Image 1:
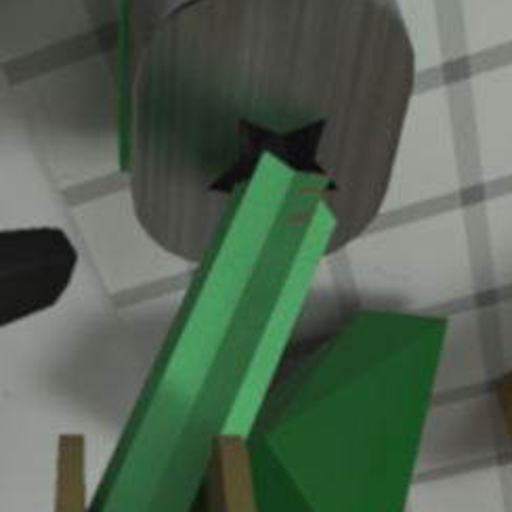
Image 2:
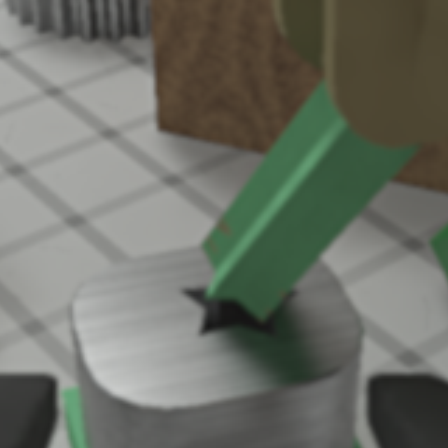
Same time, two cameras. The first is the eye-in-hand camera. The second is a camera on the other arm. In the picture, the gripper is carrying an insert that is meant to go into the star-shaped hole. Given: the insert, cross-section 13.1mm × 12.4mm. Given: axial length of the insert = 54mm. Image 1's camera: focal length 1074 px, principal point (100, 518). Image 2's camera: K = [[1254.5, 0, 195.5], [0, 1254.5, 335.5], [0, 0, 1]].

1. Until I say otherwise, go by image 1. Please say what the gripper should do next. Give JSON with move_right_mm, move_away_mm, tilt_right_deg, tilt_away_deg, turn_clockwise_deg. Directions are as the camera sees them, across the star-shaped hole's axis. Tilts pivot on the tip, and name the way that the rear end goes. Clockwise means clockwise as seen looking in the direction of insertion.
{"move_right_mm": -1.5, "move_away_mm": -1.0, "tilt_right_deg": 28, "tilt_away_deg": -13, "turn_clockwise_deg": -5}
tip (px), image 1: (291, 186)
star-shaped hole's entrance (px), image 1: (275, 170)
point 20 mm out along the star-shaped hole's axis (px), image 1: (294, 276)
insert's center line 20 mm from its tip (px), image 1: (231, 323)
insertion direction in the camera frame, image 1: [0.00, -0.78, 0.62]
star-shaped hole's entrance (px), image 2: (238, 303)
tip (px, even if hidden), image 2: (238, 279)
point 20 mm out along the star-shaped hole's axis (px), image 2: (238, 174)
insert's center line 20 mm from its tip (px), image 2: (309, 194)
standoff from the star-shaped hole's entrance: 2.5 mm
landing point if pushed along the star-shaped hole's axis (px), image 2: (238, 294)
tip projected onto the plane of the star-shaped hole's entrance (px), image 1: (288, 174)
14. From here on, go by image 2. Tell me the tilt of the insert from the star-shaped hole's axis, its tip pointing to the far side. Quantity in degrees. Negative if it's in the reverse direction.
+18
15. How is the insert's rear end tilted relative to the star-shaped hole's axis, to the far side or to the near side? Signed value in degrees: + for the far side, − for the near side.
-18
